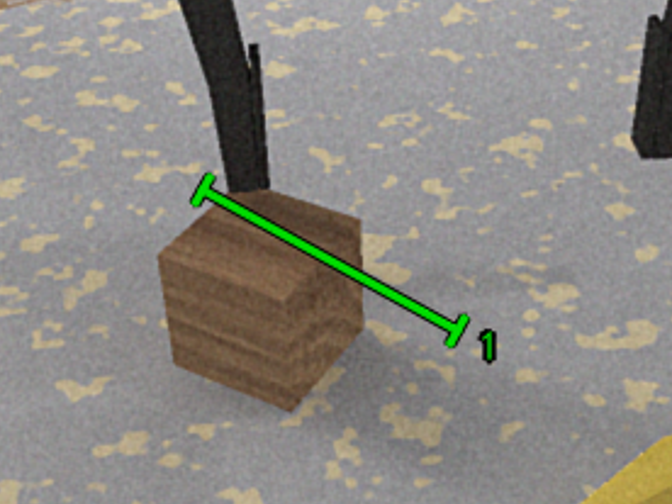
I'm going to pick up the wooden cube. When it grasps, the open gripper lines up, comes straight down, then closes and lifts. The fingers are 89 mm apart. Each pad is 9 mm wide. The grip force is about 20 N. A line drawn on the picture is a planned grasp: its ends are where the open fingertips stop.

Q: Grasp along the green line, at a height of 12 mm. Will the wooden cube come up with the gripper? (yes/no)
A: no
